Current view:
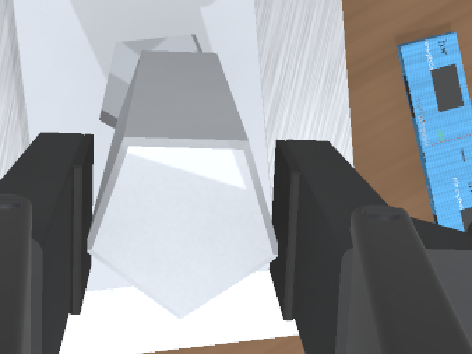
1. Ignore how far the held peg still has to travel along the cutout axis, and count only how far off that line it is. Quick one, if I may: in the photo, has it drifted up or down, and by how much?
Down, 1 mm

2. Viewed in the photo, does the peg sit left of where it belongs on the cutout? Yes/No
No

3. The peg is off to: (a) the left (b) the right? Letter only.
b

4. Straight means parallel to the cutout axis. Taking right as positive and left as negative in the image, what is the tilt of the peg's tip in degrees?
3°

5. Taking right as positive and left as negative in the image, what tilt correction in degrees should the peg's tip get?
-3°

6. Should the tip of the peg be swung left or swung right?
It should be swung left.

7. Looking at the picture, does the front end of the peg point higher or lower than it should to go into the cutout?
higher

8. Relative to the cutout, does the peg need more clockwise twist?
No.

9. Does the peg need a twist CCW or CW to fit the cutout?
It needs a 7° twist CCW.

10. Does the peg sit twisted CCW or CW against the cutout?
It sits twisted 7° CW.
